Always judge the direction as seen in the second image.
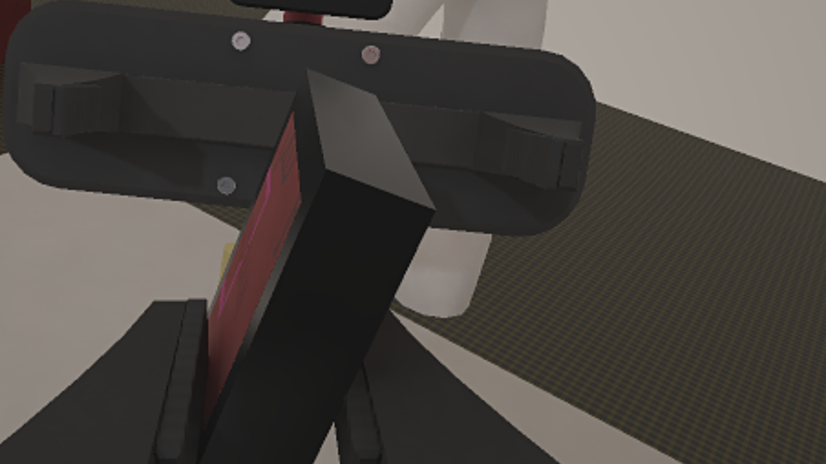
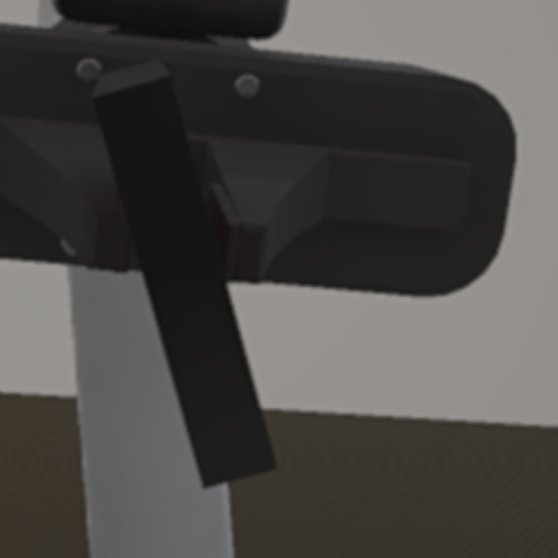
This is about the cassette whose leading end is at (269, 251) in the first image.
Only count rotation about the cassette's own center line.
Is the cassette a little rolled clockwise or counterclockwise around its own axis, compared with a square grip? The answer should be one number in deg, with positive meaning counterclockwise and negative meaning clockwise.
21.2
